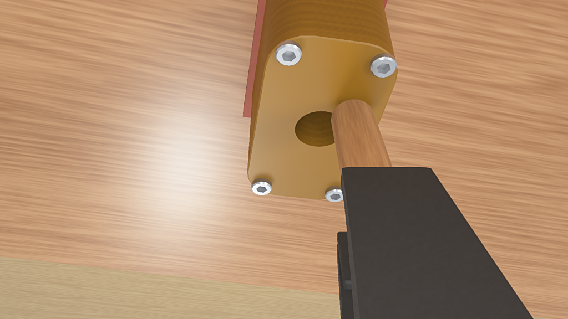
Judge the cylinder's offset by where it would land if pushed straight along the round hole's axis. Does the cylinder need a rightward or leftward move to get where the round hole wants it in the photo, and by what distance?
Leftward, 9.6 mm

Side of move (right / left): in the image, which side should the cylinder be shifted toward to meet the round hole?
Left

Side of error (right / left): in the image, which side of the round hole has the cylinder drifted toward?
Right

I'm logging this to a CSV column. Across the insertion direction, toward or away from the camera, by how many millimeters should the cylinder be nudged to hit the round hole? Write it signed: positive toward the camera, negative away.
-5.5

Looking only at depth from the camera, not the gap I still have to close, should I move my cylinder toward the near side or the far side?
Toward the far side.

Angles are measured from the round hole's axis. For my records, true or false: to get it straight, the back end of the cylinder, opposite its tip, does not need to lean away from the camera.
False

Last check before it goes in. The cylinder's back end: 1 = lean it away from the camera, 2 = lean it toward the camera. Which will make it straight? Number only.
1

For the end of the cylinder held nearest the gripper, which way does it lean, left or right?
right
